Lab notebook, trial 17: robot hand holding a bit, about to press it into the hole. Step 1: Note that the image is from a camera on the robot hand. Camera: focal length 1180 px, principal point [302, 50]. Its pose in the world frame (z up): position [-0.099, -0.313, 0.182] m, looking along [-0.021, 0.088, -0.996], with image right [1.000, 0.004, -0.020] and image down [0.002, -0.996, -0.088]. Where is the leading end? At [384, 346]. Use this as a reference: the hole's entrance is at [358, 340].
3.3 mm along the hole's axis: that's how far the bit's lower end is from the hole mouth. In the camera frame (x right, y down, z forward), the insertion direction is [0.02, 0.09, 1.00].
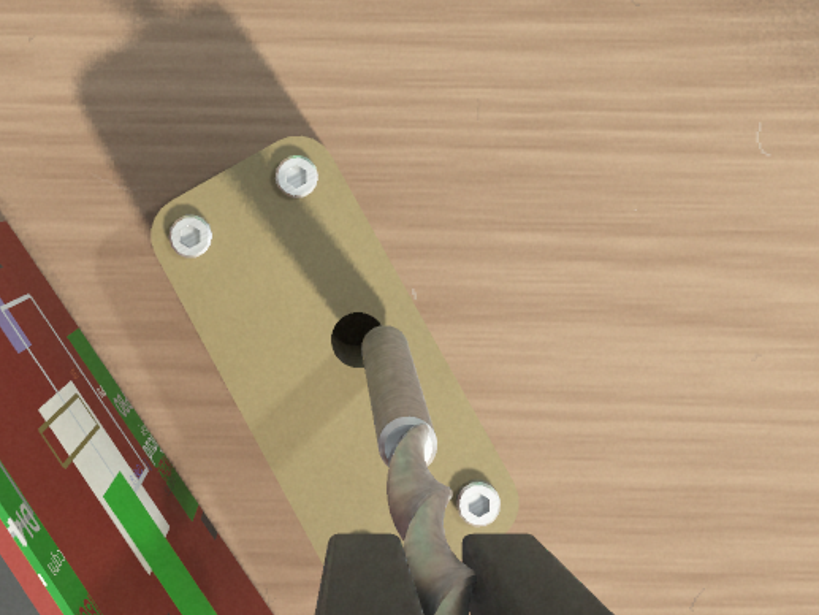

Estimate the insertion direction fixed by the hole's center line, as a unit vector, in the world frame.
[0.00, 0.00, -1.00]
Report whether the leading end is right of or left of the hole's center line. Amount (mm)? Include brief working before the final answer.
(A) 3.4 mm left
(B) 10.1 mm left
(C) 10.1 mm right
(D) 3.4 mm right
Leading end at [384, 346], hole at [358, 340]
Gap along the axis ≈ 3.3 mm
Pushed straight in, it lands at [383, 343]
Its miss has a component of 25.0 px right
Scale that way ≈ 7.42 px/mm
Offset = 25.0 / 7.42 = 3.4 mm
Final answer: D
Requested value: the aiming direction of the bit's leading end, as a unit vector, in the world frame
[-0.03, 0.15, -0.99]
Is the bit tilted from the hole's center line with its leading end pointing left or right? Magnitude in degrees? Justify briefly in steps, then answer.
Leading end at [384, 346]
50 mm back along its center line: [425, 522]
If it were straight, that would be at [411, 436]
The difference has a component of 14.1 px right
At about 11.14 px/mm, that's 14.1 / 11.14 = 1.3 mm
Its tail end leans asin(1.3 / 50) = 1° that way, so its leading end points left
Final answer: left, 1 degree
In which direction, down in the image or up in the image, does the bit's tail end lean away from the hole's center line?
down
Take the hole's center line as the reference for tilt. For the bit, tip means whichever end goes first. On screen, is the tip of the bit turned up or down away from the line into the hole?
up
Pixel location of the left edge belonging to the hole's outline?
[331, 339]
